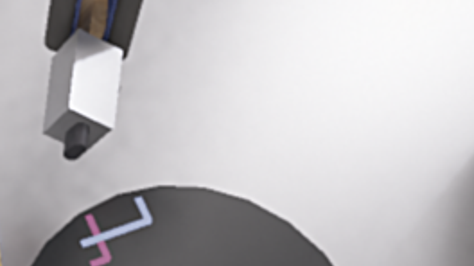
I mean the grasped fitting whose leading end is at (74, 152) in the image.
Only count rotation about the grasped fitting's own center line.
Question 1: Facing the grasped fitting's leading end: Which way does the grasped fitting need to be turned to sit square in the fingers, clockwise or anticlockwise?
Anticlockwise
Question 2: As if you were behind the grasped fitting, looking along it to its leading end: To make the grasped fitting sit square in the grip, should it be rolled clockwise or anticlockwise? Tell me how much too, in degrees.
Clockwise, 25°
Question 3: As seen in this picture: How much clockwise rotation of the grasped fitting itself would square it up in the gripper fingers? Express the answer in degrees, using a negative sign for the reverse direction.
-25
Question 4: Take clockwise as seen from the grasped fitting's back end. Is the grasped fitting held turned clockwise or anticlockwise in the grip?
Anticlockwise
